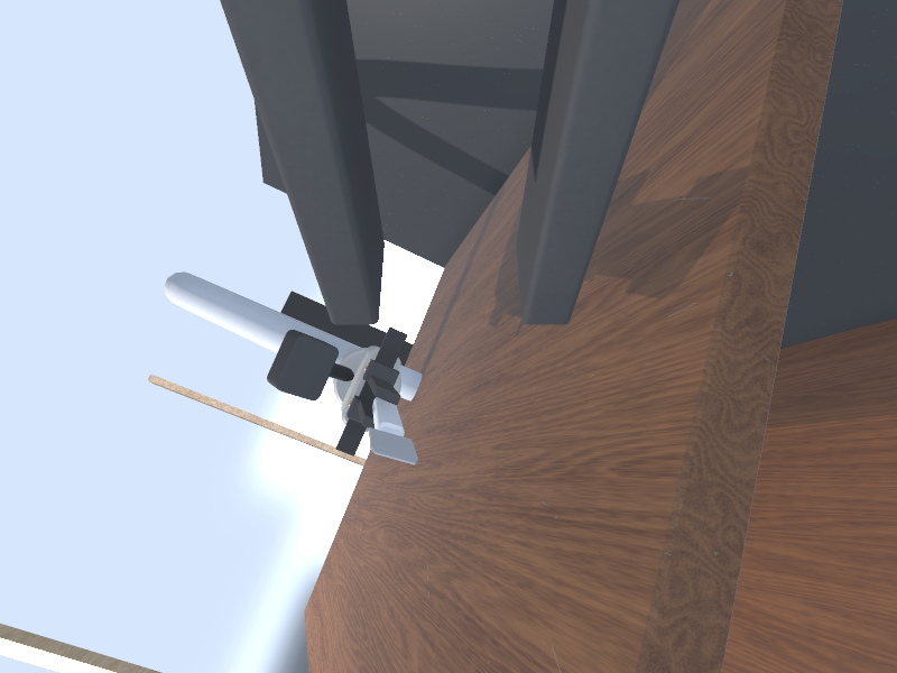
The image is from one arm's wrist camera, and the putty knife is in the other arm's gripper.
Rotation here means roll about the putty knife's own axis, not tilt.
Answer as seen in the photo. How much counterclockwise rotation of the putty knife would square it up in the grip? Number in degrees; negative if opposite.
-5.8

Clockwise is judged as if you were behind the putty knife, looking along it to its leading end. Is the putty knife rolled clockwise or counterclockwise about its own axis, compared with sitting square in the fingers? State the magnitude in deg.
Clockwise, 5.8°

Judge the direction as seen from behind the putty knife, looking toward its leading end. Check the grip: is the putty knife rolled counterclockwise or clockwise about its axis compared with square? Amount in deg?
Clockwise, 5.8°

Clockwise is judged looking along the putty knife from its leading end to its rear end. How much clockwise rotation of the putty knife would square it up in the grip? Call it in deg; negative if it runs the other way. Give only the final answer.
+5.8

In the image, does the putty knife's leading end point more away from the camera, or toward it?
Toward
